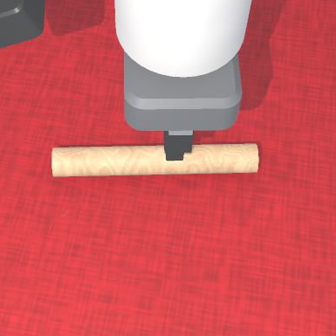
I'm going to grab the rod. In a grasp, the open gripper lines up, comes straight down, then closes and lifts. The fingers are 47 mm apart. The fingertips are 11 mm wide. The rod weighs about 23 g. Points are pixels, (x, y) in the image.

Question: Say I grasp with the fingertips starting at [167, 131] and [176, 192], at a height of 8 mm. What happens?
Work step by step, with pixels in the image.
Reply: Way in: clear.
The fingers overlap it by 12 mm from their tips.
Width at the pads: 19 mm
Once gripped, the pads press on it about 5° from head-on.
Weight: about 23 g
Center of mass: [155, 160], 11 mm horizontally from the middle of where it's gripped
The pads can hold that.
Answer: It's held firmly, and lifts cleanly.
